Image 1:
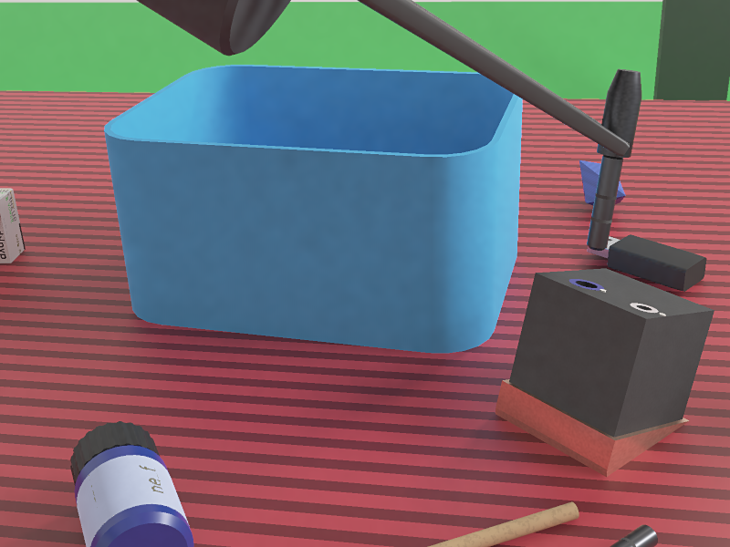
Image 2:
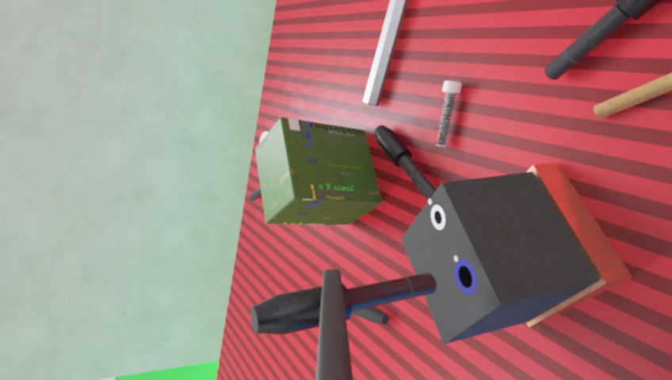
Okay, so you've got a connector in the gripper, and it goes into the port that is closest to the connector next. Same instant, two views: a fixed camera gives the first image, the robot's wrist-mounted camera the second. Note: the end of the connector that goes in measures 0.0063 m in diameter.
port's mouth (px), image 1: [586, 284]
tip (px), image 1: [596, 248]
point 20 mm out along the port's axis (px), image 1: [602, 223]
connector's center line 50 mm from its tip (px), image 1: [625, 87]
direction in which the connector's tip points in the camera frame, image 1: [-0.11, 0.95, 0.30]
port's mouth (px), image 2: [465, 276]
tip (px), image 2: [432, 282]
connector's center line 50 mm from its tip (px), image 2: [273, 315]
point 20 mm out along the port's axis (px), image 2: [409, 288]
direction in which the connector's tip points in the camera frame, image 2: [0.90, -0.09, 0.42]
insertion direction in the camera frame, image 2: [0.93, -0.11, 0.35]
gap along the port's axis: 12.0 mm
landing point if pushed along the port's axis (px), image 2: [465, 275]
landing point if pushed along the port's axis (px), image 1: [586, 284]
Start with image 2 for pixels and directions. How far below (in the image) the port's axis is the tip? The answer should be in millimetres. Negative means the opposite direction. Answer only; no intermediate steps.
-0.3
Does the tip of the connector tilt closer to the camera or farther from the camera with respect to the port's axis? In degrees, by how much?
farther, 5 degrees
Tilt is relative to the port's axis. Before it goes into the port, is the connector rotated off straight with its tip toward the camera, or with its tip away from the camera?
It's rotated with its tip away from the camera.
